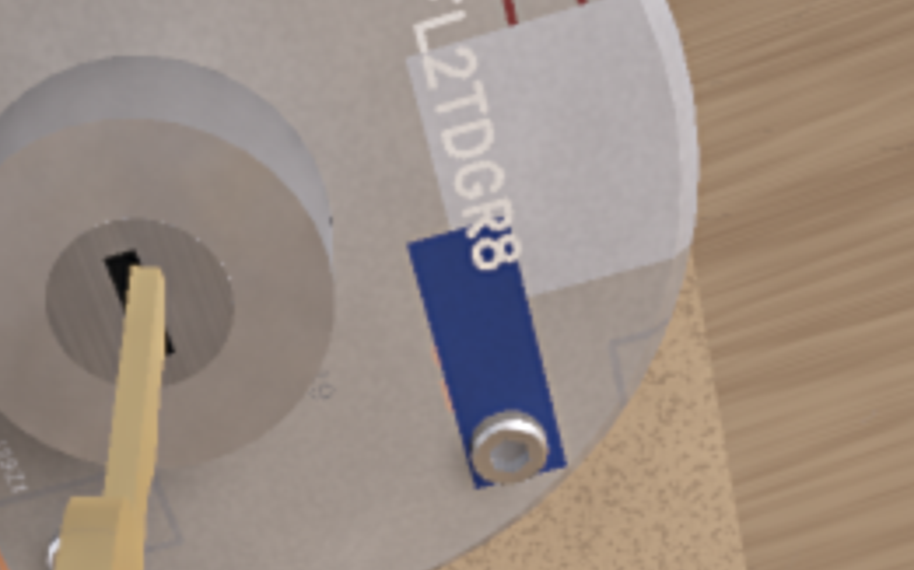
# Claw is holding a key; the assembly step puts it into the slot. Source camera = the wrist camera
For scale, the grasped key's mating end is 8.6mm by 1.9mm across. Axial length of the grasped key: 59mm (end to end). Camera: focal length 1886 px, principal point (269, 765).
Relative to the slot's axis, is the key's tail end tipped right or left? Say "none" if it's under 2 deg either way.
none
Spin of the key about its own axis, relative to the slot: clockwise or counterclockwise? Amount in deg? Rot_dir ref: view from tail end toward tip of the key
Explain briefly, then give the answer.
Across its tip, its midline runs from (138, 293) to (164, 294)
Matched to the slot, that would run from (138, 297) to (163, 290)
So it's rolled about 17° clockwise
Answer: 17 deg clockwise
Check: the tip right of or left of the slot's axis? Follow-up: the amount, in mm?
0.8 mm right
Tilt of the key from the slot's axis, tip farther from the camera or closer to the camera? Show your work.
Tip at (151, 294)
20 mm back along its center line: (131, 477)
If it were straight, that would be at (135, 450)
The difference has a component of 27.9 px farther from the camera
At about 13.08 px/mm, that's 27.9 / 13.08 = 2.1 mm
Its tail end leans asin(2.1 / 20) = 6° that way, so its tip points closer to the camera
Answer: closer
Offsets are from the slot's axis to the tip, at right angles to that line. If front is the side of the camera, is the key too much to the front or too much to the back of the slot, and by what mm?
Too much to the front, 6.6 mm.
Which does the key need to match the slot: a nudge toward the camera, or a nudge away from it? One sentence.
It needs a nudge away from the camera.
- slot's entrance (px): (139, 306)
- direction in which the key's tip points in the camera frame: [0.02, -0.75, 0.66]
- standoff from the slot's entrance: 9.8 mm
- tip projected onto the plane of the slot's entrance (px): (157, 229)
